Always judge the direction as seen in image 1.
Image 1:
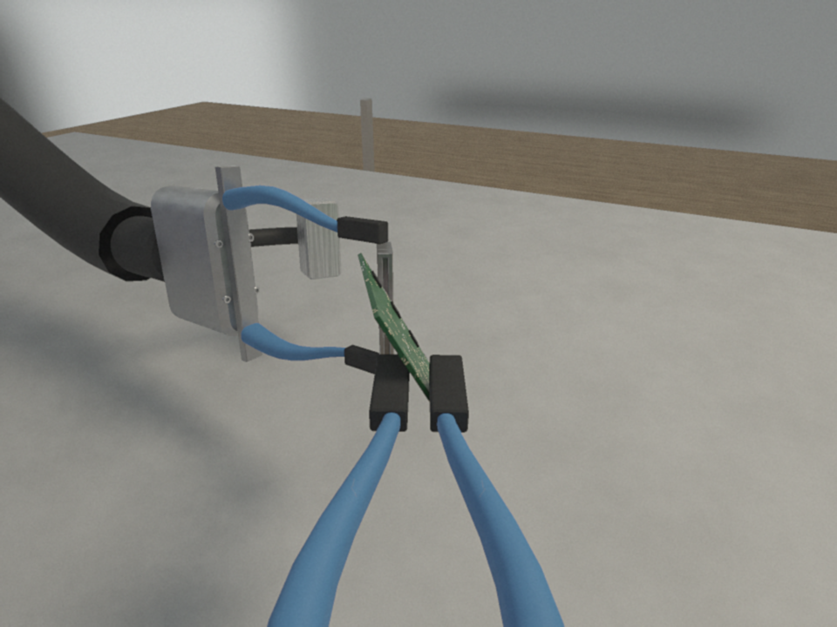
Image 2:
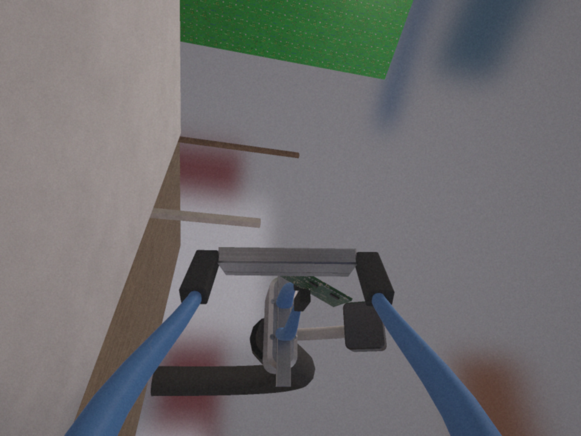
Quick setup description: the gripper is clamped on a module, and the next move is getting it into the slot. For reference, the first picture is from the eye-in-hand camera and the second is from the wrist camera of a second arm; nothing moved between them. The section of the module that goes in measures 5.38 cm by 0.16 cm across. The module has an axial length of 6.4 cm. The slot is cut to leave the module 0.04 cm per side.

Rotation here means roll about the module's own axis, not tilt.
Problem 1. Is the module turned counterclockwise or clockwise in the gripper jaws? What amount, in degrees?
29° counterclockwise
